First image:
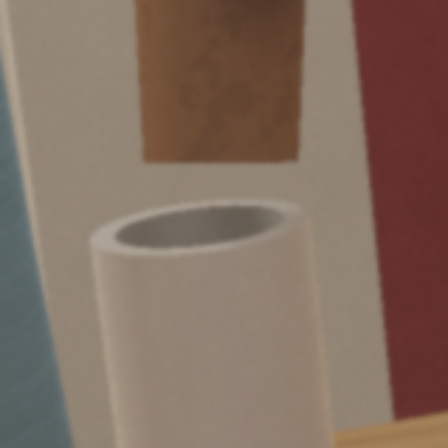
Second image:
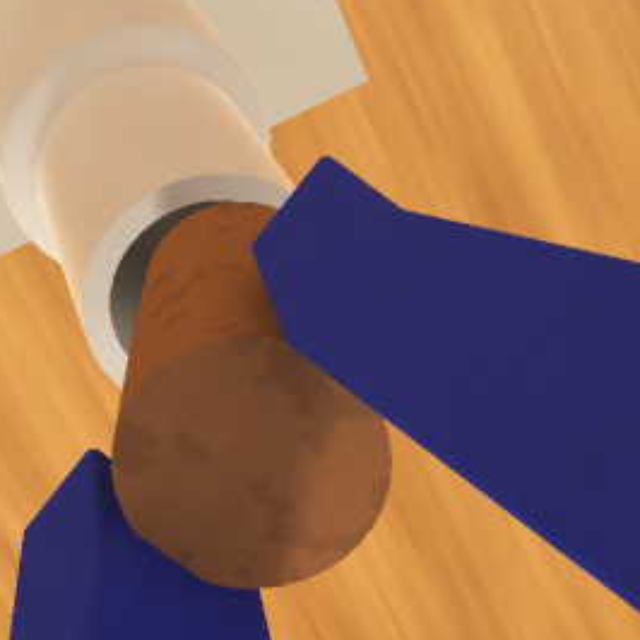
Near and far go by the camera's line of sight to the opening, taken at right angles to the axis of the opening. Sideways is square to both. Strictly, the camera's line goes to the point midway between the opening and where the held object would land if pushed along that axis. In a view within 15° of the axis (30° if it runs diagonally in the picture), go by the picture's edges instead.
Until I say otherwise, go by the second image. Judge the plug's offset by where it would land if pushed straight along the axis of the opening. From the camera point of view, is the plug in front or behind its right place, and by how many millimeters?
In front, 2.8 mm

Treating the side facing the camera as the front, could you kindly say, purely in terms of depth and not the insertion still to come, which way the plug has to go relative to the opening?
Toward the back

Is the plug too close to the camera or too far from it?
Too close

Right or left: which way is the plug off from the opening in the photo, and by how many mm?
Right, 2.5 mm

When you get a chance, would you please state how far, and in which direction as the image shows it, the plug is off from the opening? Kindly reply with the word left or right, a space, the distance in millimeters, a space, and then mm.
right 2.5 mm

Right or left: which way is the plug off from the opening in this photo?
It's off to the right.

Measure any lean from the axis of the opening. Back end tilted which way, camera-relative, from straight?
Toward the camera.

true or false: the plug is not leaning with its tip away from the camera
false

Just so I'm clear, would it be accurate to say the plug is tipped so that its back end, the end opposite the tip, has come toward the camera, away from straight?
Yes

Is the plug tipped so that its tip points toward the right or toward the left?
Its tip points toward the right.

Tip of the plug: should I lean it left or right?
Left.
